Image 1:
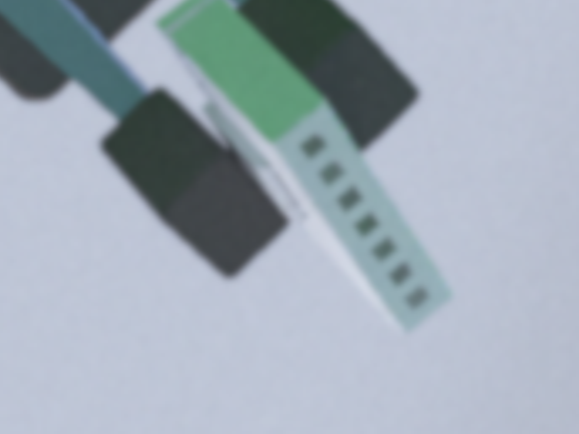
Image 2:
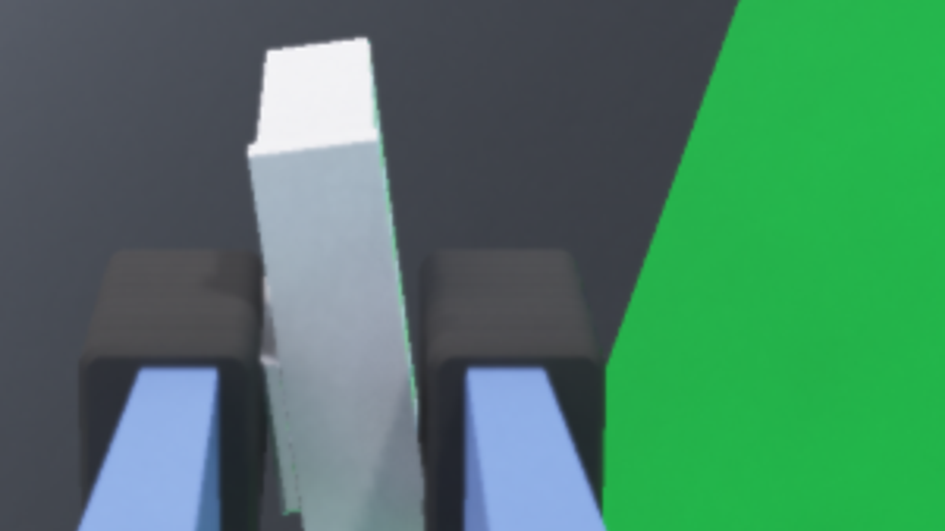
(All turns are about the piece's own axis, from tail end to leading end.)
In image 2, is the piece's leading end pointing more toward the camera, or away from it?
Away
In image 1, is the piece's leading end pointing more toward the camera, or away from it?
Toward
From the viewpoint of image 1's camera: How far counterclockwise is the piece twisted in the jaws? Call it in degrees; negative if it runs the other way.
-7.6
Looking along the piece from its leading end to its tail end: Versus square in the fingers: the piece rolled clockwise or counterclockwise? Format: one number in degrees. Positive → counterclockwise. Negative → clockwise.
-7.6
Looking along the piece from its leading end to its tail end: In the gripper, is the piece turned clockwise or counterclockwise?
Clockwise
